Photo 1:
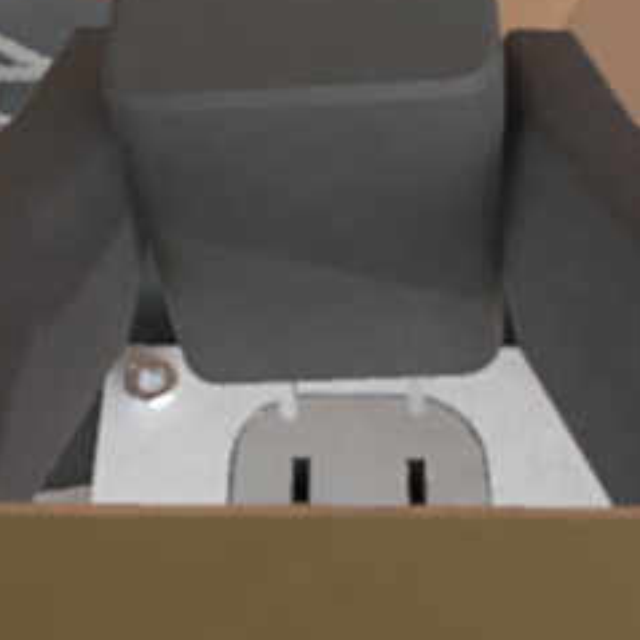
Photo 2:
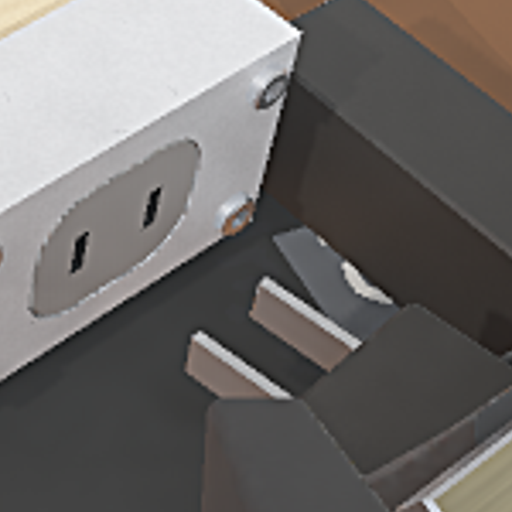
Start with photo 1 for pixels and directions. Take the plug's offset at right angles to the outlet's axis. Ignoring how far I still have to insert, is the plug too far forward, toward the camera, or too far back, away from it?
It's too far back.

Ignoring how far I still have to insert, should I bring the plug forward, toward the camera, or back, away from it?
I should bring it forward.

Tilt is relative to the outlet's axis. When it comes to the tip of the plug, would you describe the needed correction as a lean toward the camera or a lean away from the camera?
Toward

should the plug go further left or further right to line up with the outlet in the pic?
further right

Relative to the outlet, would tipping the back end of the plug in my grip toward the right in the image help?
Yes

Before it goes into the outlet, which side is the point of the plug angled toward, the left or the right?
It's angled toward the right.
